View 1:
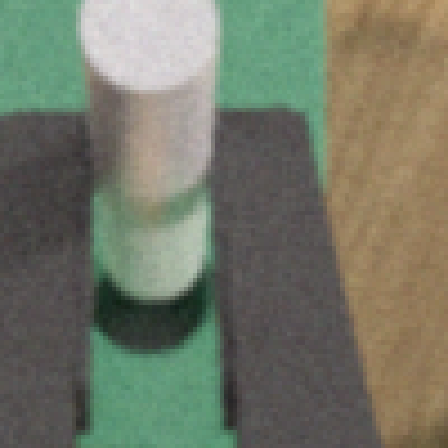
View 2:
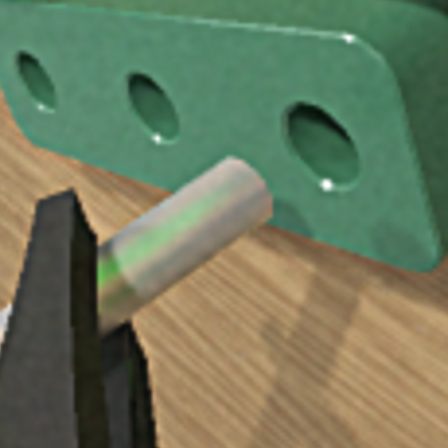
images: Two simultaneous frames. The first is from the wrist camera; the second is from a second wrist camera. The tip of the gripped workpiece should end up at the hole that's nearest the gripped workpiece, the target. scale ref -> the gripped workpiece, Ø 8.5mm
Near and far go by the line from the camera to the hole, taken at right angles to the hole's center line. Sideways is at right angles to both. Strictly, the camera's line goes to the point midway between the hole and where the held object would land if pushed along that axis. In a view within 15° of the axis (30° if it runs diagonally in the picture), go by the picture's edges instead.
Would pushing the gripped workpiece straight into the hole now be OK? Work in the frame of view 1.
Yes. It's lined up and straight, so slide it straight in.
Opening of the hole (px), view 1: [146, 291]
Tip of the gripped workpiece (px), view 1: [153, 250]
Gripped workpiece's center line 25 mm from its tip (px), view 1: [151, 156]
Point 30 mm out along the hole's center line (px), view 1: [143, 191]
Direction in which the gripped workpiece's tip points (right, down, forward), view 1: [-0.04, 0.30, 0.95]
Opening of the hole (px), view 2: [319, 147]
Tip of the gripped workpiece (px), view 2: [246, 189]
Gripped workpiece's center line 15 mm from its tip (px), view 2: [150, 256]
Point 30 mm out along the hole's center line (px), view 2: [130, 279]
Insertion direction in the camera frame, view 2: [0.81, -0.48, 0.35]
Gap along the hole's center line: 1.14 cm
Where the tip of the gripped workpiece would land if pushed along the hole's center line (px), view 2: [314, 142]
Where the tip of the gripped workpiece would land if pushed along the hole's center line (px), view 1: [153, 285]
